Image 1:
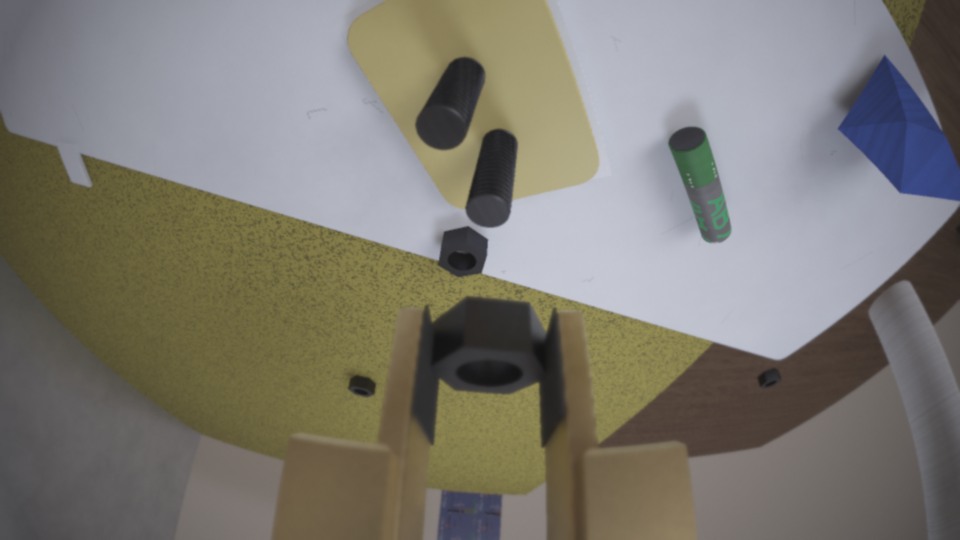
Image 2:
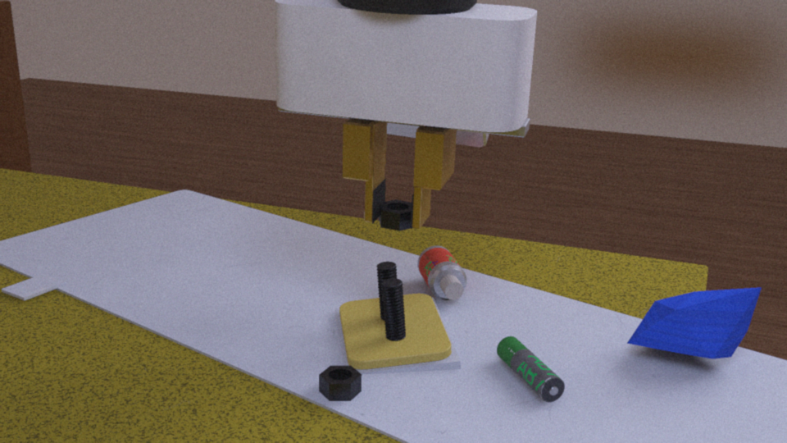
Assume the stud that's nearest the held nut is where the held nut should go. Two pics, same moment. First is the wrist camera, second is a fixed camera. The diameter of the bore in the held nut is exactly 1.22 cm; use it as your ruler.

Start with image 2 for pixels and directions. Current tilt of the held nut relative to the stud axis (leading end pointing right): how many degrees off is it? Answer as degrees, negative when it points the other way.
-6
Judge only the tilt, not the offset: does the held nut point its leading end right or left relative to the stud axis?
Left
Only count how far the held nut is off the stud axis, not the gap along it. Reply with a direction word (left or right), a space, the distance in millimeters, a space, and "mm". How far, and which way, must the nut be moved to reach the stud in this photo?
left 5 mm
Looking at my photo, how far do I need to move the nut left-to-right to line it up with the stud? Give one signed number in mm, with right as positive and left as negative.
-5 mm
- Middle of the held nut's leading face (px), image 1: [490, 326]
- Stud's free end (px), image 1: [487, 212]
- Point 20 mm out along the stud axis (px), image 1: [476, 273]
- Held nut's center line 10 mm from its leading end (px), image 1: [489, 373]
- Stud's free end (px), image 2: [392, 282]
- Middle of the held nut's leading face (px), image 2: [397, 223]
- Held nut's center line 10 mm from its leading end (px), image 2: [397, 206]
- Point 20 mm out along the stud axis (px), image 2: [389, 248]
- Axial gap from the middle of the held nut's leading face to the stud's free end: 3.4 cm
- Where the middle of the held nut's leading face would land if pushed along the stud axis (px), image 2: [401, 281]
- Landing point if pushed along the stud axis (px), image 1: [506, 208]
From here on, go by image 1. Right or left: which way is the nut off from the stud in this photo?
It's off to the right.
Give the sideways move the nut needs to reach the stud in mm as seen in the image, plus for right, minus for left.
-4 mm
